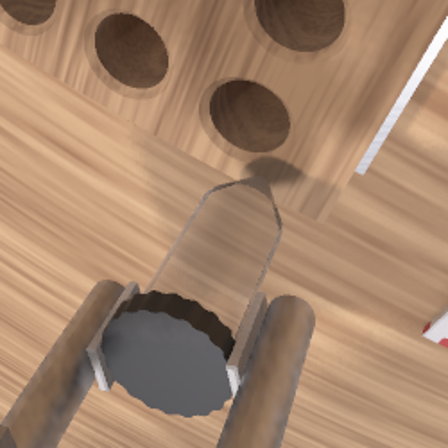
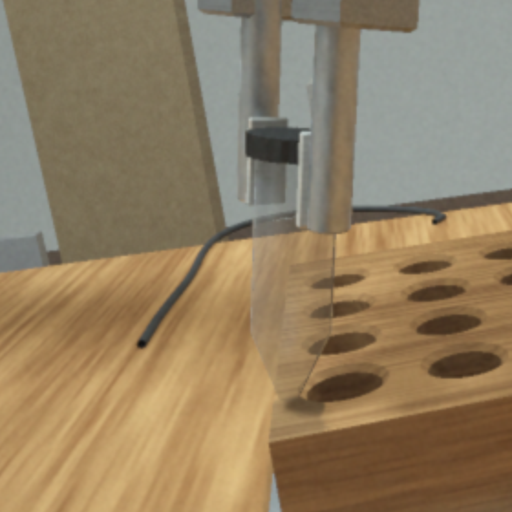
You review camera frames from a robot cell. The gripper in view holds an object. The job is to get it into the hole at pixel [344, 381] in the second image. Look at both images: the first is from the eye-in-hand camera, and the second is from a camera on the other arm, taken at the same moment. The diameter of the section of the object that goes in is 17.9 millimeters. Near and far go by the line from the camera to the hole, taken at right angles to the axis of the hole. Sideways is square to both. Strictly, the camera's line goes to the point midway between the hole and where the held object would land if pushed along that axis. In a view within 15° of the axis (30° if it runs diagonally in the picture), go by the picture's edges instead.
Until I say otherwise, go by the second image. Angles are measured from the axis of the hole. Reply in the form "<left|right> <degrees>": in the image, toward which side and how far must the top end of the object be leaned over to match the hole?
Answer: left 11.0
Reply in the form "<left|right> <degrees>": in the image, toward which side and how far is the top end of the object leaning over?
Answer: right 11.0
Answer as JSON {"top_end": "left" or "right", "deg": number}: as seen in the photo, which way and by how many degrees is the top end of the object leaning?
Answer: {"top_end": "right", "deg": 11.0}
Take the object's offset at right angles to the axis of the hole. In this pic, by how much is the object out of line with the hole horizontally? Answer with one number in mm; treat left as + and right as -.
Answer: +13.1 mm
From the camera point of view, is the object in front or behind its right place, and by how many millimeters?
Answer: In front, 7.5 mm
